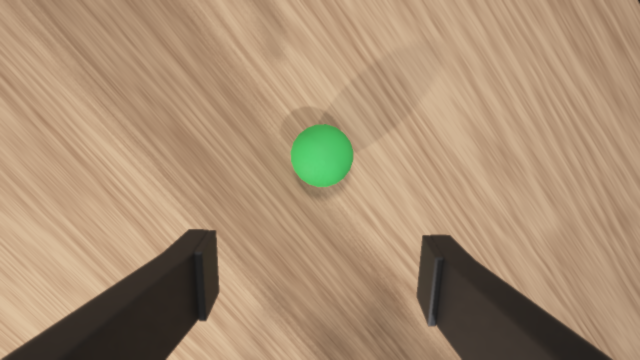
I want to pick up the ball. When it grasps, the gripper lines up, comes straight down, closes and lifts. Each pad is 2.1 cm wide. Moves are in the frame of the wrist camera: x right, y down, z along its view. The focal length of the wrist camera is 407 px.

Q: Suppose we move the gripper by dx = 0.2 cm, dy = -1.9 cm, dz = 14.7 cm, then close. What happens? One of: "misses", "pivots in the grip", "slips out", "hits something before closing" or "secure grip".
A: slips out

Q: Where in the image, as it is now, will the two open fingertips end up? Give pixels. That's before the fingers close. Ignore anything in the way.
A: (277, 188) and (368, 191)

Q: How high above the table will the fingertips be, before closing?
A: 2.9 cm
